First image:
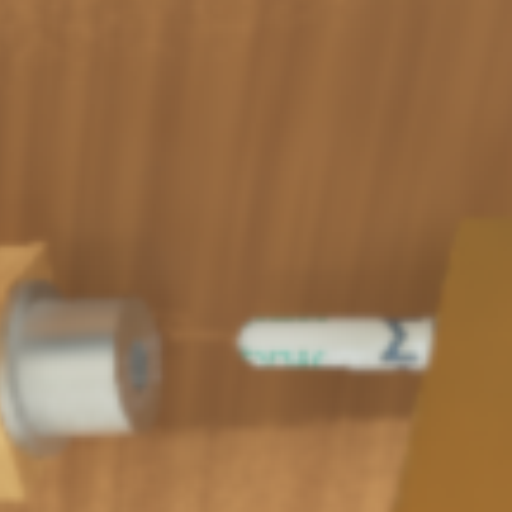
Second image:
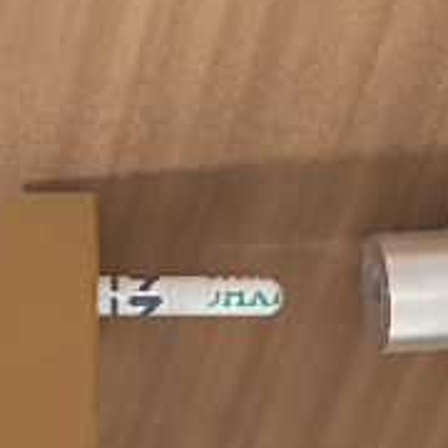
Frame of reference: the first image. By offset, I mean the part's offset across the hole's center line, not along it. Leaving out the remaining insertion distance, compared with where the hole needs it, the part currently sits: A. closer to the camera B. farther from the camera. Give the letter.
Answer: B
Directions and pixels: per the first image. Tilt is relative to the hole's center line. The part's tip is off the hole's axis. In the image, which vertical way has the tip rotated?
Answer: Up
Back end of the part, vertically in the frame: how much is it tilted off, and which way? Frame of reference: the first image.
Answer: 3.3°, down
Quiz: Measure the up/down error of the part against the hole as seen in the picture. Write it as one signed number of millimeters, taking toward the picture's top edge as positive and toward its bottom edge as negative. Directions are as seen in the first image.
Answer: +1.7 mm
